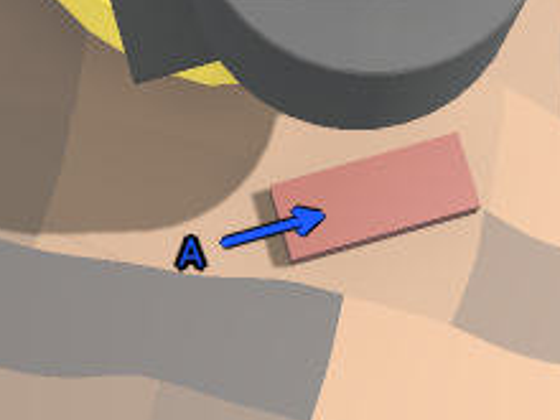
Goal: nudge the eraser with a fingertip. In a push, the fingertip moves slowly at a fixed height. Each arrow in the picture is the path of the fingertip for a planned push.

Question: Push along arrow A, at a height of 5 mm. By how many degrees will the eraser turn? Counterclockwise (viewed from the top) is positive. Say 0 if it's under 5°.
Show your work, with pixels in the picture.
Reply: The push goes from (225, 242) to (318, 215).
In the picture, it goes mostly right.
The center of mass is at (373, 199).
The push's line passes through the center of mass.
Pushing right, through the center of mass, slides it with almost no turn.
Answer: 0
